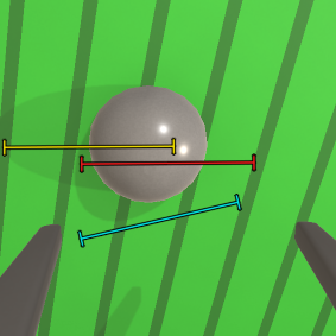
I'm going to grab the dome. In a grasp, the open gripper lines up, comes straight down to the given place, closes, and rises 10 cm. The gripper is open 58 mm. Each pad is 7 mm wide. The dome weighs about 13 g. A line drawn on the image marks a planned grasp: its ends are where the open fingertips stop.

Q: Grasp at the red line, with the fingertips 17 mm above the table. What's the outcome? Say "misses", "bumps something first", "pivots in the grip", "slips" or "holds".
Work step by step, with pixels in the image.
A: Open fingertips: (81, 163) and (254, 162)
Way in: clear.
The fingers overlap it by 5 mm from their tips.
They meet a corner or a slope.
That's too steep for friction to hold.
Answer: slips
